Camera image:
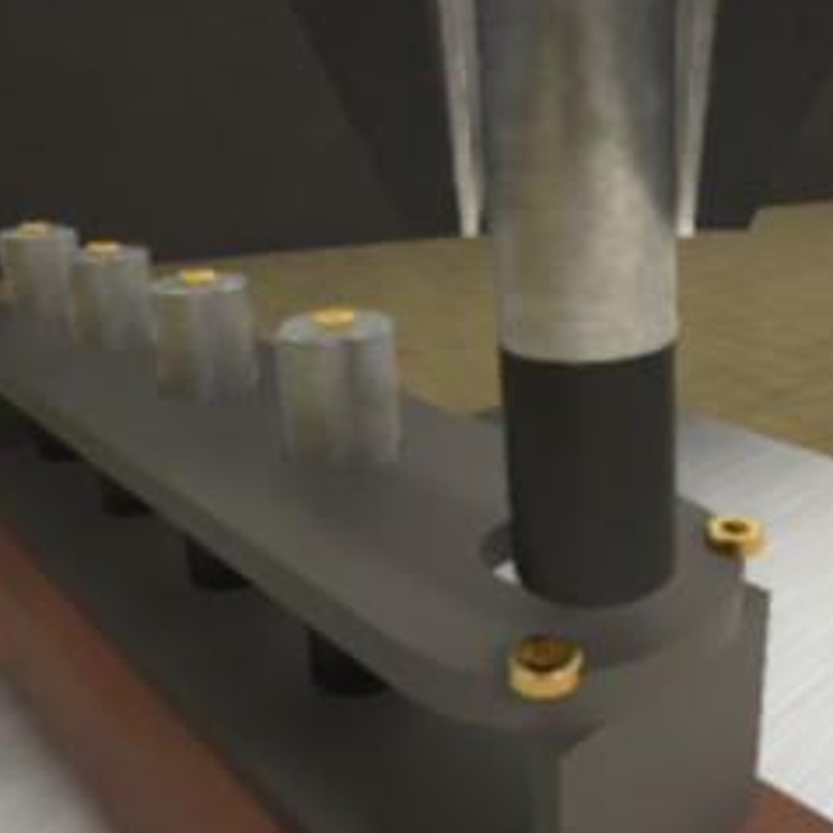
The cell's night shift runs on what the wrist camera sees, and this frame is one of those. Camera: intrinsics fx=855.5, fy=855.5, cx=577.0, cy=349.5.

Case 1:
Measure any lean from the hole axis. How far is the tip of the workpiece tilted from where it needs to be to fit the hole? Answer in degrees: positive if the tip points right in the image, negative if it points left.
+2°
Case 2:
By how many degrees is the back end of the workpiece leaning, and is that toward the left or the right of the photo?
2°, toward the left.
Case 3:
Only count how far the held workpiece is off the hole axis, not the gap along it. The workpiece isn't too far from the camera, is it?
No, it isn't.
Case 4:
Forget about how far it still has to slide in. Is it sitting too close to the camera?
Yes
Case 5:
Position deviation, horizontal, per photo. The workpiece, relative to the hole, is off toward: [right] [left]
Right
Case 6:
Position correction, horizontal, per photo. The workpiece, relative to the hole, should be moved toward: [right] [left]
Left
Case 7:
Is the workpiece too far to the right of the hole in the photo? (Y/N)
Y
